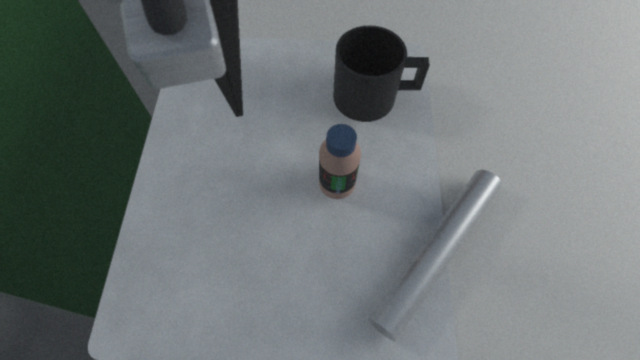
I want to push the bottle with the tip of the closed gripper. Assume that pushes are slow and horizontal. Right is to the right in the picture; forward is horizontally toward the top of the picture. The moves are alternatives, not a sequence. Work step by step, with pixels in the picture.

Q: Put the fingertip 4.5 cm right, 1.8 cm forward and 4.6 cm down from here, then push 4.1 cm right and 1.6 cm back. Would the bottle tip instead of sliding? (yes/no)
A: Center of mass: (338, 164)
Path: (297, 126) to (341, 141)
The push is 8.7 cm up, and the edge of the base is 2.0 cm past the center of mass.
Tipping takes table friction over about 0.2, and most tables have more.
Answer: yes

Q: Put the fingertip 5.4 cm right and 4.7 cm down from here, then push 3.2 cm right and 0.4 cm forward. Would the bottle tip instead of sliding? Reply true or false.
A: Center of mass: (338, 164)
Path: (306, 143) to (340, 140)
The push is 8.5 cm up, and the edge of the base is 2.0 cm past the center of mass.
Tipping takes table friction over about 0.2, and most tables have more.
Answer: true

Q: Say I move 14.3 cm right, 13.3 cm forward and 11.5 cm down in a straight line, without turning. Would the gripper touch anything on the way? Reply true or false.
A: Path of the gripper's tip: (239, 112) to (381, 81)
Height above the table: 13.2 cm to 1.7 cm
After 14.9 cm, a finger hits the mug at (349, 71).
Answer: true
